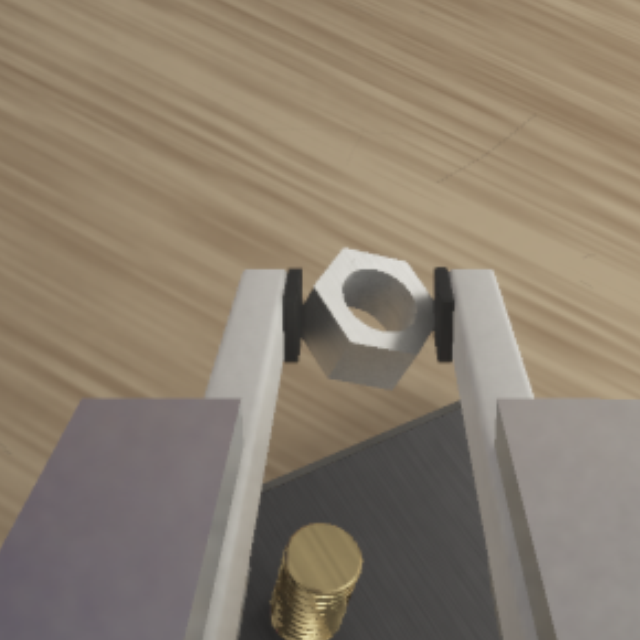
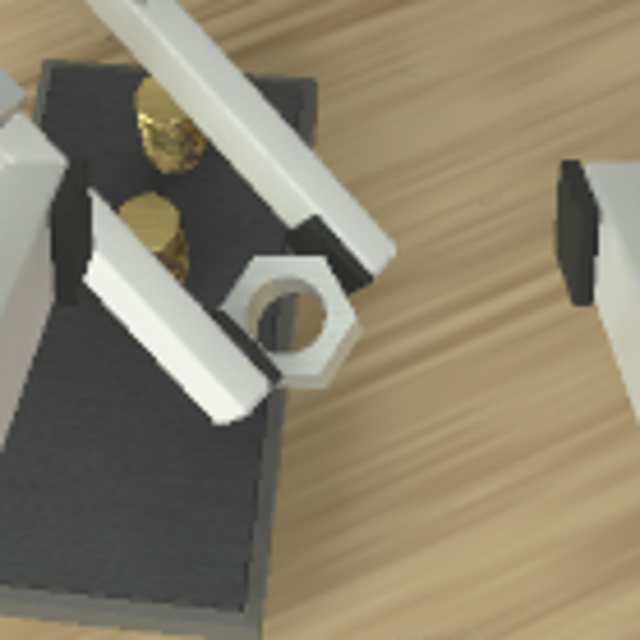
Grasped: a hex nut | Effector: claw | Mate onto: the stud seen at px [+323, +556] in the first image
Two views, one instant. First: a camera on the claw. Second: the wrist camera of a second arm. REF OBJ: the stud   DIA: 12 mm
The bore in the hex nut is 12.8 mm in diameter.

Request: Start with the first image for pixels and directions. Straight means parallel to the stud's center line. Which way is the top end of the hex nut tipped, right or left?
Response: It's tipped right.
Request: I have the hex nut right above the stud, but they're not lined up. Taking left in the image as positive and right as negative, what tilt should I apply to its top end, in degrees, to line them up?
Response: 12°
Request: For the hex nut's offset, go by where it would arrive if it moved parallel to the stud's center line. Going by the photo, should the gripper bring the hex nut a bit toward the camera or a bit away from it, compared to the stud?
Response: A bit toward the camera, 35.0 mm.
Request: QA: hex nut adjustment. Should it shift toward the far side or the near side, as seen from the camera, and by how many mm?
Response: Near side, 35.0 mm
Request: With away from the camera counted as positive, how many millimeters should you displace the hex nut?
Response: -35.0 mm
